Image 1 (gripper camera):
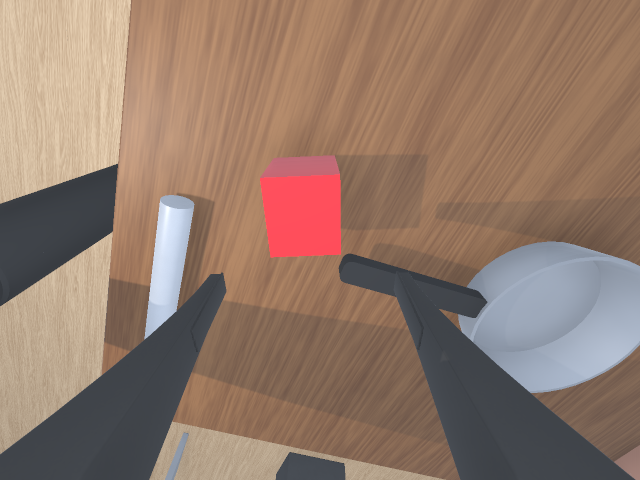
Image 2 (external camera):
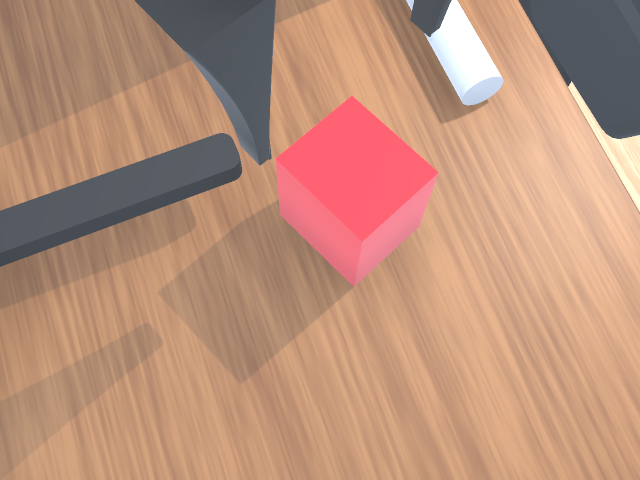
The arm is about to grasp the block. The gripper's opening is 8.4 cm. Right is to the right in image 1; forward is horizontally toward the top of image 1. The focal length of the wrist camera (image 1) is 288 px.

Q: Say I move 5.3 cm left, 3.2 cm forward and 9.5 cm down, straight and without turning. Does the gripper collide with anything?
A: Yes

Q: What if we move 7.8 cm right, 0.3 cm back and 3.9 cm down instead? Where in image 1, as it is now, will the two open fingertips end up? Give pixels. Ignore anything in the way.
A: [369, 249] and [504, 248]

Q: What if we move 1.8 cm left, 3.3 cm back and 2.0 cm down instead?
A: [213, 307] and [351, 306]
